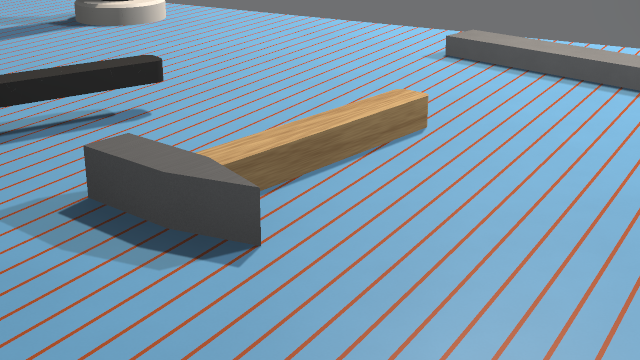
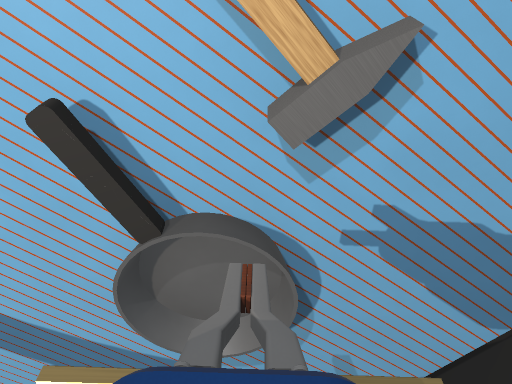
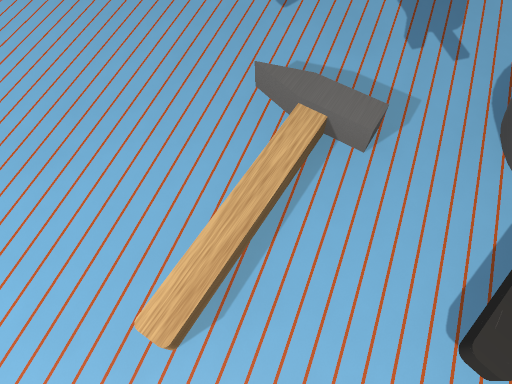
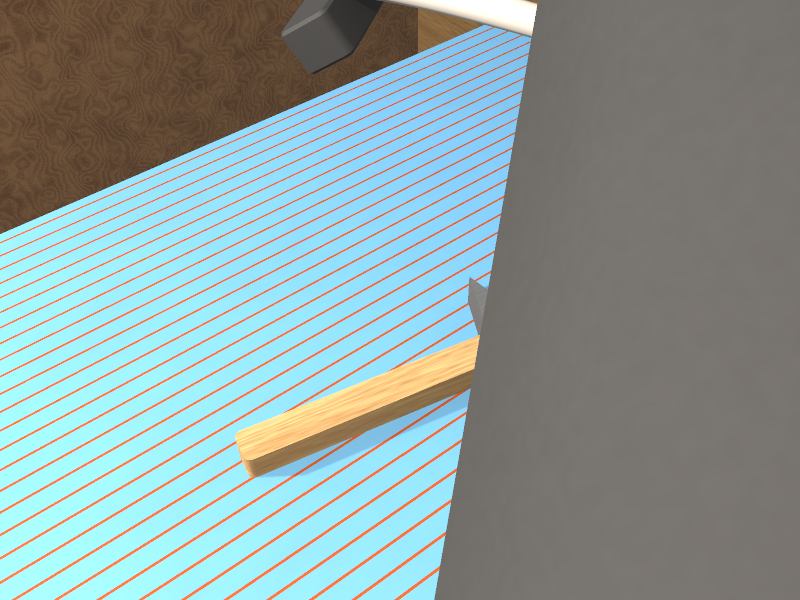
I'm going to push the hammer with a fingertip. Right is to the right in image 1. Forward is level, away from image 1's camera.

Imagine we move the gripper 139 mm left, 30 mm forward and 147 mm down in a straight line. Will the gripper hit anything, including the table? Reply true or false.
true
